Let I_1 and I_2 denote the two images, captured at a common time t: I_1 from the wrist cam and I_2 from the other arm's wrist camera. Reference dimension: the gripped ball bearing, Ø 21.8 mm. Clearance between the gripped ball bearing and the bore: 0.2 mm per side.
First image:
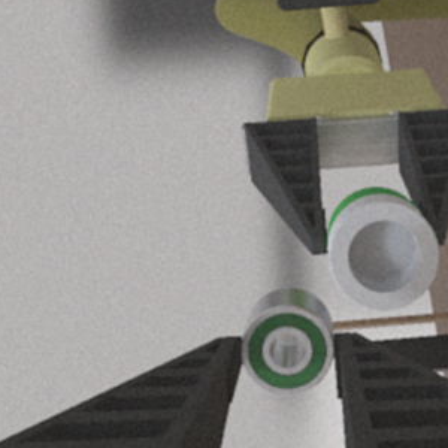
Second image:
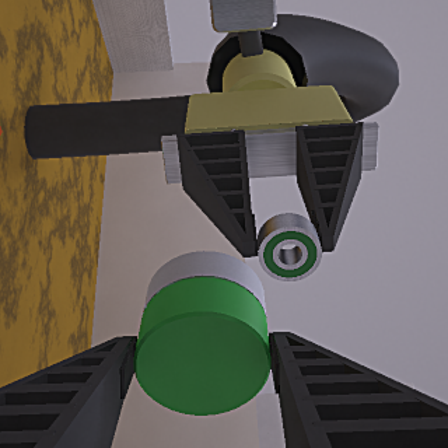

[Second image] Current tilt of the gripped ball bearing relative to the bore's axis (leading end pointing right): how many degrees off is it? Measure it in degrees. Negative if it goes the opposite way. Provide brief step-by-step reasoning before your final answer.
Leading end at (290, 254)
10 mm back along its center line: (287, 238)
If it were straight, that would be at (286, 237)
The difference has a component of 0.2 px right
At about 2.78 px/mm, that's 0.2 / 2.78 = 0.1 mm
Its back end leans asin(0.1 / 10) = 1° that way, so its leading end points left
Answer: -1
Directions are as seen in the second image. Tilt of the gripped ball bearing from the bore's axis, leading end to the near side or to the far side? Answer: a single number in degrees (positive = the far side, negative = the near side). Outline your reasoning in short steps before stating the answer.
Leading end at (290, 254)
10 mm back along its center line: (287, 238)
If it were straight, that would be at (286, 237)
The difference has a component of 1.4 px to the far side
At about 2.34 px/mm, that's 1.4 / 2.34 = 0.6 mm
Its back end leans asin(0.6 / 10) = 3° that way, so its leading end points to the near side
Answer: -3
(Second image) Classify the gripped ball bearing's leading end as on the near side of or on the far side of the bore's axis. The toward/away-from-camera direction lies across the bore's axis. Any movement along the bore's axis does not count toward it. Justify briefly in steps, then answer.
The second image: leading end at (290, 254), bore at (205, 299)
The first image: leading end at (289, 330), bore at (384, 256)
Let g be the gap along the axis, d the offset away from the second image's camera, and s the offset to the right in the second image
s ≈ 27.3 mm
In the second image it looks 15.1 mm out along the axis: 0.66 g - 0.75 d + 0.1 s = 15.1
In the first image it looks 8.1 mm out along the axis: 0.33 g + 0.89 d - 0.33 s = 8.1
Solving: g = 28.6 mm, d = 8.6 mm
Answer: far side
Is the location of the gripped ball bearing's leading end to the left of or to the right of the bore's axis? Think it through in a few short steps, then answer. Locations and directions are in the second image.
Leading end at (290, 254), bore at (205, 299)
Gap along the axis ≈ 28.8 mm
Pushed straight in, it lands at (302, 315)
Its miss has a component of 94.8 px right
Scale that way ≈ 3.47 px/mm
Offset = 94.8 / 3.47 = 27.3 mm
Answer: right
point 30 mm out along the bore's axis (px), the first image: (399, 295)
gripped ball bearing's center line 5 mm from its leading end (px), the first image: (288, 340)
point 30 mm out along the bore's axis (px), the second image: (208, 237)
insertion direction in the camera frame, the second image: [0.03, 0.36, -0.93]
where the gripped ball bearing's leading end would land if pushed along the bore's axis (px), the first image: (294, 286)
